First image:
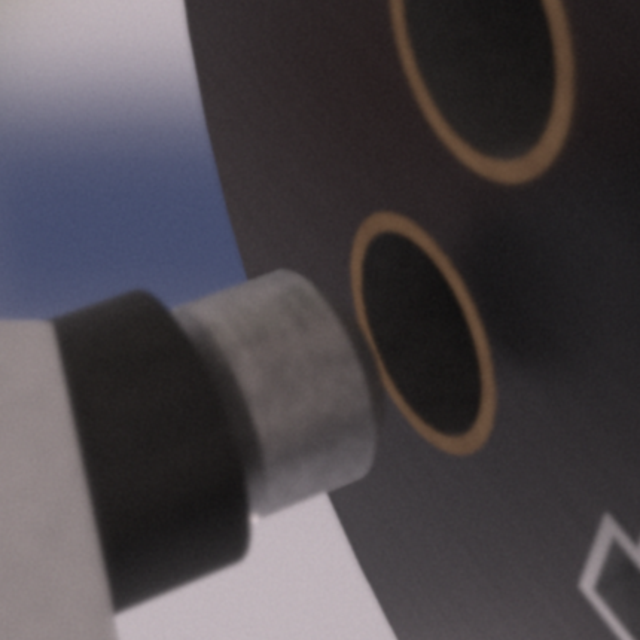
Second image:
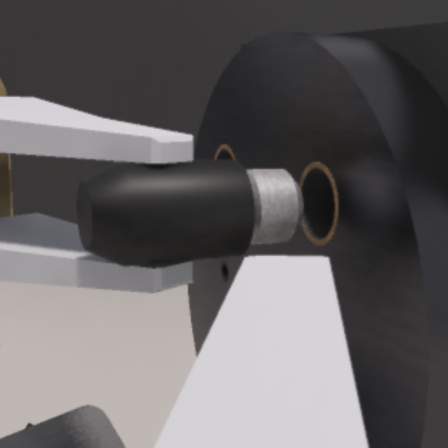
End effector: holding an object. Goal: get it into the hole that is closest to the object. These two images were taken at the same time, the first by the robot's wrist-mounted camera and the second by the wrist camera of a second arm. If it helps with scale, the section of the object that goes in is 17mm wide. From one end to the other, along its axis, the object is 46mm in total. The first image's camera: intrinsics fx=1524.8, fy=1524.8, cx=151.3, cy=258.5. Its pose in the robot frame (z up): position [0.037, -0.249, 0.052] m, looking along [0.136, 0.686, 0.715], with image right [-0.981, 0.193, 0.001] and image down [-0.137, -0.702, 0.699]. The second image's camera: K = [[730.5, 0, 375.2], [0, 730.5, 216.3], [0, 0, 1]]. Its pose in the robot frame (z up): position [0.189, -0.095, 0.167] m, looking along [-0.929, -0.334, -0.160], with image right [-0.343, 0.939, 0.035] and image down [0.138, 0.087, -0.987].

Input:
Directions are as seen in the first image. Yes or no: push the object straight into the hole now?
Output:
Yes. It's lined up and straight, so slide it straight in.
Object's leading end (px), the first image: [344, 363]
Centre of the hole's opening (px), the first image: [418, 334]
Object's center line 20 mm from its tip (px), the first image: [109, 454]
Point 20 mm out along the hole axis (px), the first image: [191, 421]
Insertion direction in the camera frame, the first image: [0.90, -0.31, 0.30]
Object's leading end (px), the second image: [291, 204]
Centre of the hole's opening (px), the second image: [317, 203]
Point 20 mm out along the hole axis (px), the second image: [238, 208]
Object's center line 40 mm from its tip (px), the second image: [114, 214]
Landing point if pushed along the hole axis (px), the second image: [317, 203]
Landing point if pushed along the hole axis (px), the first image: [418, 334]
